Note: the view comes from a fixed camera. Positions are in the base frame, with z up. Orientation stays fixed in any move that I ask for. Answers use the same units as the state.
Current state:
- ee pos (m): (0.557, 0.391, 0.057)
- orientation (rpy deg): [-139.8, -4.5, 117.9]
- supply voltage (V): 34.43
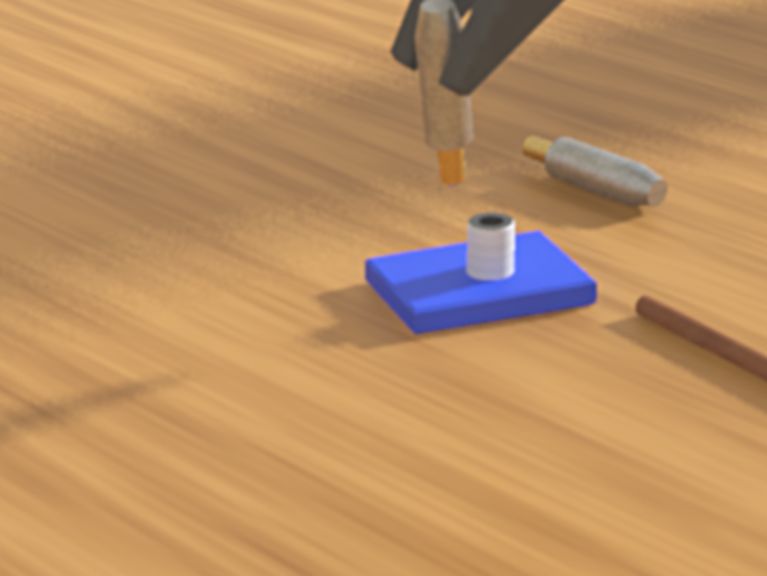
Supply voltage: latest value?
34.43 V
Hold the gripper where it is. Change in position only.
(0.000, 0.000, 0.000)
